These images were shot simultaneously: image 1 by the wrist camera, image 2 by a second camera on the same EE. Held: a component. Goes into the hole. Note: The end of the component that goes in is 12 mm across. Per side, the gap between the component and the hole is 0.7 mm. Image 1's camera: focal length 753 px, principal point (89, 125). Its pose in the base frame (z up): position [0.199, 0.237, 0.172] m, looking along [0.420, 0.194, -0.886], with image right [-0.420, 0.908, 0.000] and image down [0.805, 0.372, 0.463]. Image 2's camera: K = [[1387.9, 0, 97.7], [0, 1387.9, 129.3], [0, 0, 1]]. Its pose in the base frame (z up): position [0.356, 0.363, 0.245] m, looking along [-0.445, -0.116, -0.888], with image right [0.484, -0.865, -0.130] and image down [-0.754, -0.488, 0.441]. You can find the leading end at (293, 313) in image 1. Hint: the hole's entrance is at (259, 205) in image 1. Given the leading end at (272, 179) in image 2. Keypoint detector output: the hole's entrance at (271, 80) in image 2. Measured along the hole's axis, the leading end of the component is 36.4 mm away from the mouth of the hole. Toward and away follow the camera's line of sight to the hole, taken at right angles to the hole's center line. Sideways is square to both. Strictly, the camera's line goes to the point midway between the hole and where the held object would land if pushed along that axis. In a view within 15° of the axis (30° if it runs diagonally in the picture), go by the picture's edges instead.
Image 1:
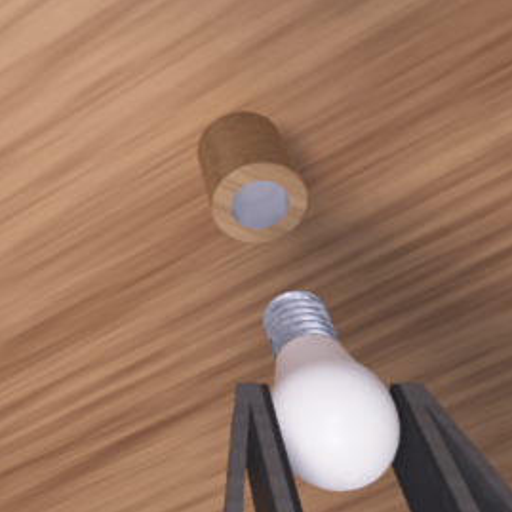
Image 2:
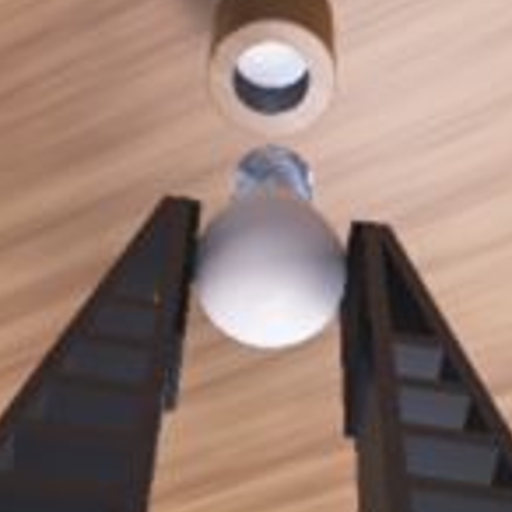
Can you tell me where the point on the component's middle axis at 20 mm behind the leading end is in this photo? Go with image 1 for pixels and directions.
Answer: (323, 396)

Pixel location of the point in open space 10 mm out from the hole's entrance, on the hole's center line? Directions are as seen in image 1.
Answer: (269, 230)

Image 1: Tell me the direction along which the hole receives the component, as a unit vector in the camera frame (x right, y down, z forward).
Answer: [0.00, -0.46, 0.89]

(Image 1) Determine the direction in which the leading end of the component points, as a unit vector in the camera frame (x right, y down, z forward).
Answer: [0.00, -0.46, 0.89]

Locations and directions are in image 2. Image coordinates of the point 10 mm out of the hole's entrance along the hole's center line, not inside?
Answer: (269, 104)

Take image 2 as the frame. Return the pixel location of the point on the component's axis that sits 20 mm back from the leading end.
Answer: (269, 249)

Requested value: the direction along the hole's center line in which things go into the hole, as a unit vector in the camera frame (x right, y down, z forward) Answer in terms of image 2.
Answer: [0.13, -0.44, 0.89]

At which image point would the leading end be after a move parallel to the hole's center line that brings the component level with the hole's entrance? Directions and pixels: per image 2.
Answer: (276, 79)

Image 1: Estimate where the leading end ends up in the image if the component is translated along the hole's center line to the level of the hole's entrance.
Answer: (256, 206)

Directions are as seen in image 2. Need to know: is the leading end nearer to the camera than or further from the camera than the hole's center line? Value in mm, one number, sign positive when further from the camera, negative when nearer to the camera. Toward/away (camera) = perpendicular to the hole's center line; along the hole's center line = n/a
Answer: -0.2

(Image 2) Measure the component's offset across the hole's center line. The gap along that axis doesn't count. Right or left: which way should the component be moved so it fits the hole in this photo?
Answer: left

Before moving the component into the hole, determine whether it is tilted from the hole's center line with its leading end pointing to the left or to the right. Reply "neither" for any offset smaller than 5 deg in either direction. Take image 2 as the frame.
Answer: neither
